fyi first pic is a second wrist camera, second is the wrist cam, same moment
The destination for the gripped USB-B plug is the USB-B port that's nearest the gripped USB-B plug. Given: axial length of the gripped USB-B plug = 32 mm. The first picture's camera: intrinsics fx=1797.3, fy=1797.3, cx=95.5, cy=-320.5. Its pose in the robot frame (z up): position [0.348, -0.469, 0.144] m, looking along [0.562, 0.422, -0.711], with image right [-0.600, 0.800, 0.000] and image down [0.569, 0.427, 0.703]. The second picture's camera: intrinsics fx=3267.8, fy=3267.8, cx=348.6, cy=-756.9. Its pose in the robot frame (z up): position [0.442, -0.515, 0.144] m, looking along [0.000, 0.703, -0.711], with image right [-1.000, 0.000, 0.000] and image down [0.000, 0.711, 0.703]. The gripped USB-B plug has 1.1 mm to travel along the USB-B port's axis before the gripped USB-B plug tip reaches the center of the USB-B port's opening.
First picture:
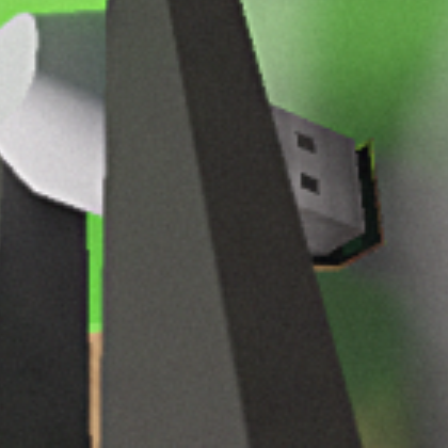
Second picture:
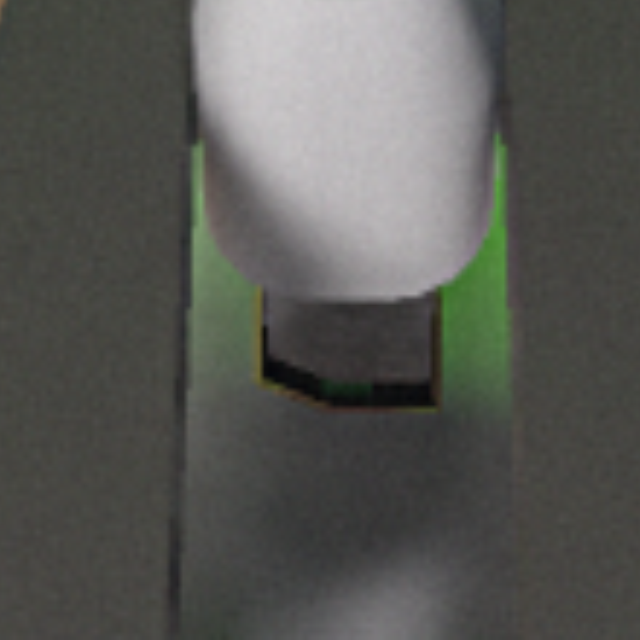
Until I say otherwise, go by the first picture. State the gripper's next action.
It's lined up and straight, so slide it straight in.
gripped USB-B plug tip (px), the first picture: (330, 204)
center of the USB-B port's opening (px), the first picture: (341, 211)
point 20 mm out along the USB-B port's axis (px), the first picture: (144, 131)
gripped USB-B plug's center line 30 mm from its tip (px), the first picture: (24, 79)
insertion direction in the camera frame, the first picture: [0.80, 0.43, 0.42]
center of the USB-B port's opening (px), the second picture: (347, 317)
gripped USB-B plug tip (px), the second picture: (347, 300)
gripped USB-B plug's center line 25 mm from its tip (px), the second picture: (349, 3)
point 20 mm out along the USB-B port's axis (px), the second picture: (347, 87)
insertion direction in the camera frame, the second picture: [0.00, 0.71, 0.70]
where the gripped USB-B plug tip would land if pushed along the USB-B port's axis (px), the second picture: (347, 311)
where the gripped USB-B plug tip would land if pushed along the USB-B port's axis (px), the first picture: (341, 208)
